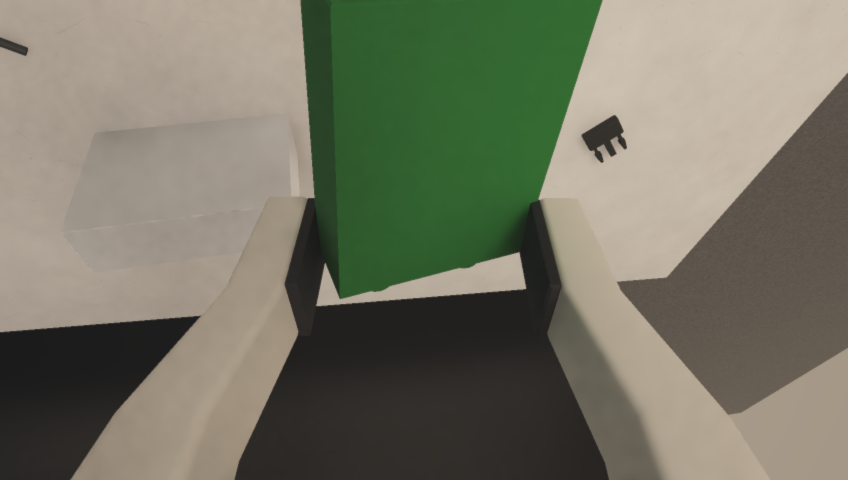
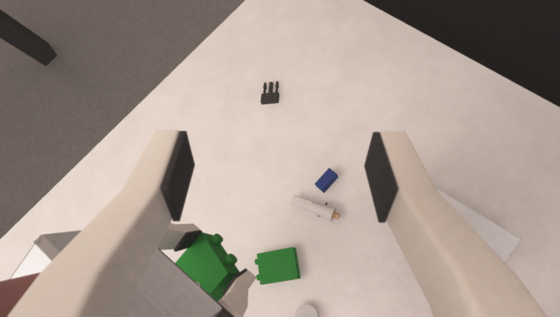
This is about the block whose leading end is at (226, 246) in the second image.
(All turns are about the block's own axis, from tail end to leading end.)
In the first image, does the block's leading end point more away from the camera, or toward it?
Away

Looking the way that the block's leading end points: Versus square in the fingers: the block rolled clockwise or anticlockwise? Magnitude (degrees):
24.0 degrees anticlockwise
